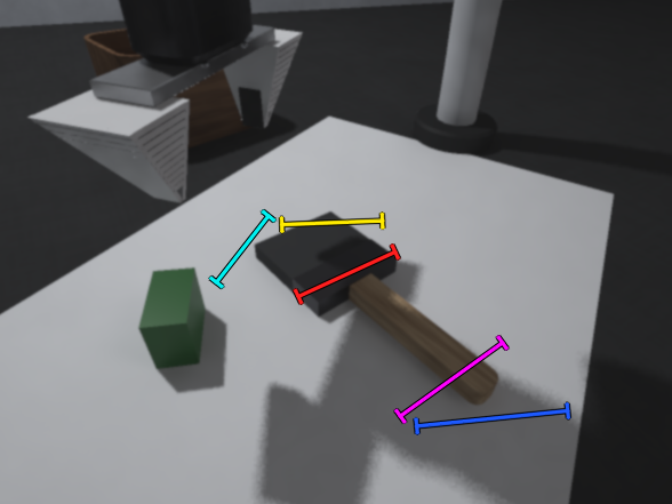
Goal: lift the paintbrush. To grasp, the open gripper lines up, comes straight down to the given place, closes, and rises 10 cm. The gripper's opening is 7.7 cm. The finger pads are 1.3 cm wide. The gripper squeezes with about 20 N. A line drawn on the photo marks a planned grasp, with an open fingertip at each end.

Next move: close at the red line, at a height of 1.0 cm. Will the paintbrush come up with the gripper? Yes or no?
Yes
